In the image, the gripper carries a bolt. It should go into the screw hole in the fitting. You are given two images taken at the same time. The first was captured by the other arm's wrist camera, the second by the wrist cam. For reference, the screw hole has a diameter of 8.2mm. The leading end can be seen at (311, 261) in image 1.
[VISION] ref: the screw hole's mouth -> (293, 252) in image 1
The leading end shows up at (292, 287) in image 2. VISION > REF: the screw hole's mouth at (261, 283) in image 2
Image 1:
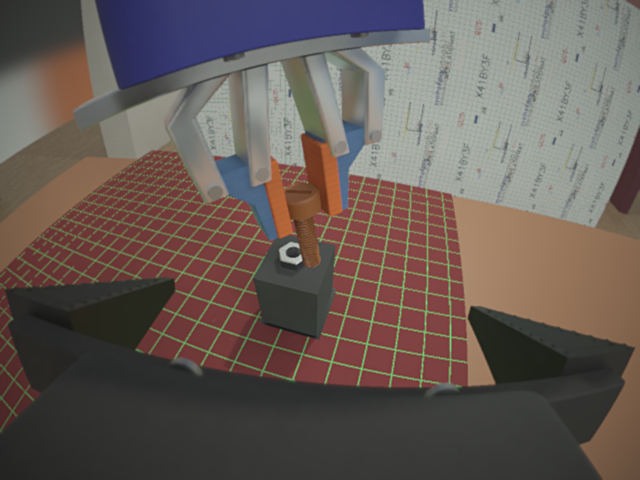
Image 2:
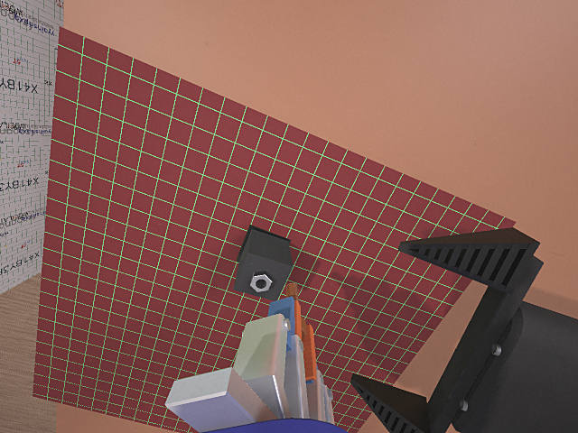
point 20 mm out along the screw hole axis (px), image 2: (260, 303)
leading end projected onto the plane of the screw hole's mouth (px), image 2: (290, 273)

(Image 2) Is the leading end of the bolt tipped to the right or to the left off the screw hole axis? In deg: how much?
right, 5.8°
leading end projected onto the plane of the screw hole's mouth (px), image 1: (311, 283)
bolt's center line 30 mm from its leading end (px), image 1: (300, 203)
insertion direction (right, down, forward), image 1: [-0.01, 0.72, 0.70]
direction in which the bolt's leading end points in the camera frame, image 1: [0.12, 0.77, 0.63]

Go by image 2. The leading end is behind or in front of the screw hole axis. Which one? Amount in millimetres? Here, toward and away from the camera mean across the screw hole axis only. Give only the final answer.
in front, 7.1 mm

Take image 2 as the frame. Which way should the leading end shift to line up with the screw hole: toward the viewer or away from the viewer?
away
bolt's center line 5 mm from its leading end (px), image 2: (292, 292)

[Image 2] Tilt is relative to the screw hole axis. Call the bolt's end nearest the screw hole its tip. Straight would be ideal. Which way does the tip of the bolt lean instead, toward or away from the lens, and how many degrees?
Toward the lens, 7.2°

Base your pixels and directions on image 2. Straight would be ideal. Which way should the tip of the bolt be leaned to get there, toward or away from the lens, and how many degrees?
Away from the lens, 7.2°
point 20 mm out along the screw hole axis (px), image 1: (291, 222)
